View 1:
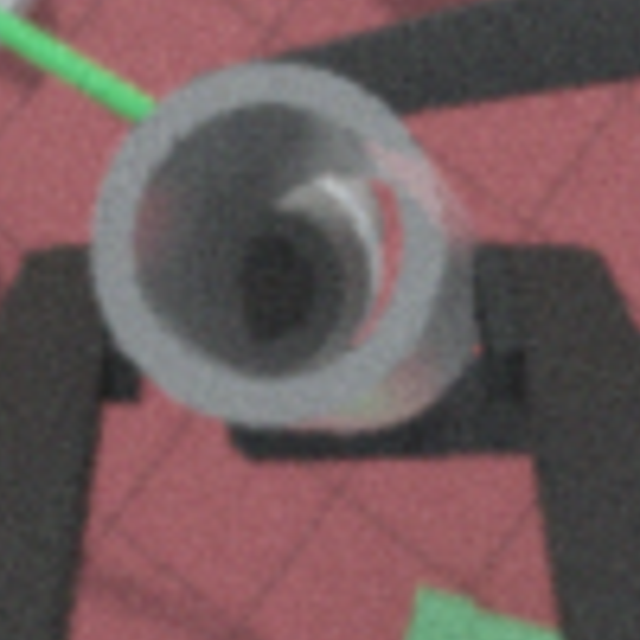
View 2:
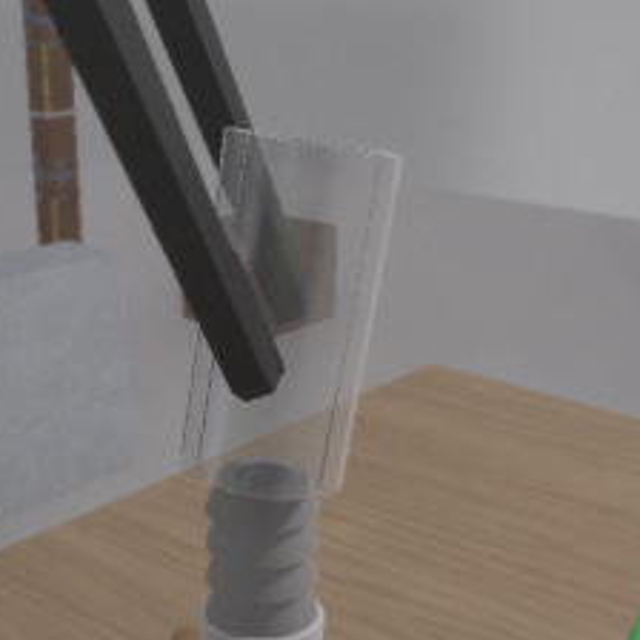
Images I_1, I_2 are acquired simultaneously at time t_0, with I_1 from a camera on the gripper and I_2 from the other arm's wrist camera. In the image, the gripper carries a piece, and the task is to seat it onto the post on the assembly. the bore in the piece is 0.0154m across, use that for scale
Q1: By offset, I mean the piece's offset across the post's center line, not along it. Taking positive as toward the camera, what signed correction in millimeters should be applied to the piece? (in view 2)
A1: -6 mm

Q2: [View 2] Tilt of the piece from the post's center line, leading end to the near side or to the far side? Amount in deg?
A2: near side, 5°

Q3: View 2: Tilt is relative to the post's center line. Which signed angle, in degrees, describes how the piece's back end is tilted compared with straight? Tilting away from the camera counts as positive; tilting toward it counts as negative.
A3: +5°

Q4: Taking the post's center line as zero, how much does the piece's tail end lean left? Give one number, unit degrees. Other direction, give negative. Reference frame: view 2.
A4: -8

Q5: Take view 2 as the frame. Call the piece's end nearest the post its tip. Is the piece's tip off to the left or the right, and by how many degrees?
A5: The left, 8°
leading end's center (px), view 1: (346, 284)
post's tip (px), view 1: (265, 288)
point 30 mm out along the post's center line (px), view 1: (242, 325)
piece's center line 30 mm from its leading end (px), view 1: (288, 252)
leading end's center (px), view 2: (259, 471)
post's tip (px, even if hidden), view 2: (263, 473)
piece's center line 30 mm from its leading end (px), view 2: (300, 222)
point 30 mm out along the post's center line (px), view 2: (265, 237)
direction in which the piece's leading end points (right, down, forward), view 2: [-0.15, 0.95, 0.29]
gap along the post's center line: 3 mm
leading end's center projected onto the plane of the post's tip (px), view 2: (259, 492)
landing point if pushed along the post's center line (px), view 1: (346, 281)

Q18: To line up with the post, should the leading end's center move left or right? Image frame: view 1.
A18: left
